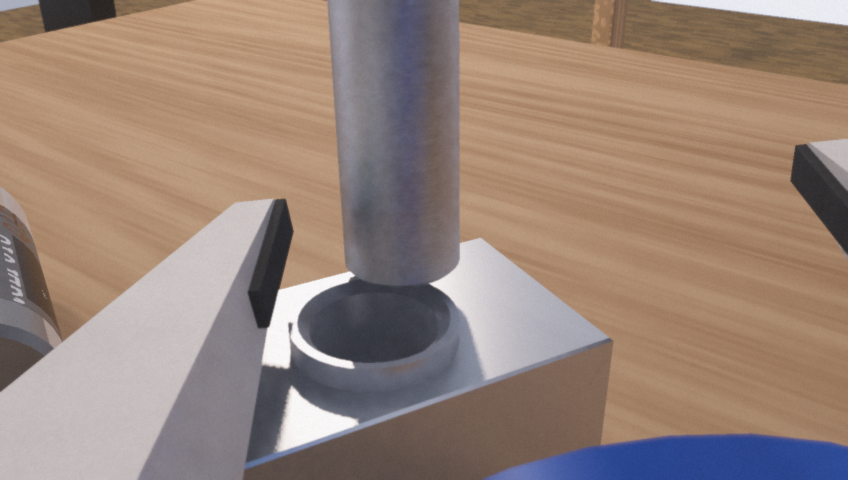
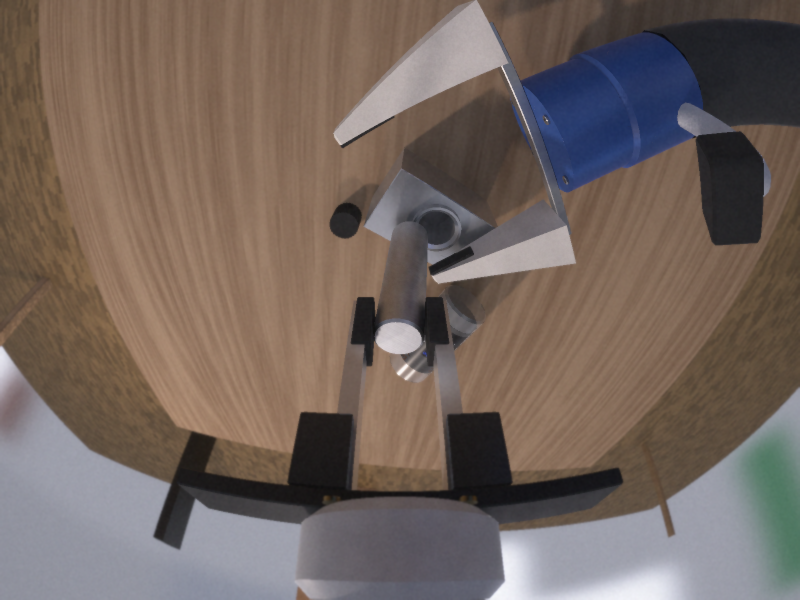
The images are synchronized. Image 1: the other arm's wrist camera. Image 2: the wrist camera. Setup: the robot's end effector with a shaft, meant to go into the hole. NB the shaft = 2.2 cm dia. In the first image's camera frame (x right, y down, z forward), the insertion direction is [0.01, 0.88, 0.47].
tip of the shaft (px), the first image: (402, 263)
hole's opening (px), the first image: (373, 317)
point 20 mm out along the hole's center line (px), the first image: (369, 215)
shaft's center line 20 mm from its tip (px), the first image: (399, 165)
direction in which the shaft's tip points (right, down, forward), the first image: [0.02, 0.91, 0.42]
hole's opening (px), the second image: (436, 230)
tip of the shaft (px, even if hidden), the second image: (410, 236)
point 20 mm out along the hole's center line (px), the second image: (437, 246)
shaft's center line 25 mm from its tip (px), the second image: (407, 259)
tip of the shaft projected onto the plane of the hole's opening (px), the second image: (410, 234)
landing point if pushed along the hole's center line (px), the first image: (402, 272)
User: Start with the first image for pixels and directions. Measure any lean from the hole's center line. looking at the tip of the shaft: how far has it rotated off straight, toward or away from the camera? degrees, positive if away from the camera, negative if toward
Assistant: -2.9°
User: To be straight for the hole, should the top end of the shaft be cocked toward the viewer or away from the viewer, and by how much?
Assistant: Toward the viewer, 2.9°
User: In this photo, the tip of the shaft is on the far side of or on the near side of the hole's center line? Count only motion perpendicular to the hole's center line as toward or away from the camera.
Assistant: far side
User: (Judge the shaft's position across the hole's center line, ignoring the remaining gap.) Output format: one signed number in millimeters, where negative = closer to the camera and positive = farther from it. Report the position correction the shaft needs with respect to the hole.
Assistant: -15
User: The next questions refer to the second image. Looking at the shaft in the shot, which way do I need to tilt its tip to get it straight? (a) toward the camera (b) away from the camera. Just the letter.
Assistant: b
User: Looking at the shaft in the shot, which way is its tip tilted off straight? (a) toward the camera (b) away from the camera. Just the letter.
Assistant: a
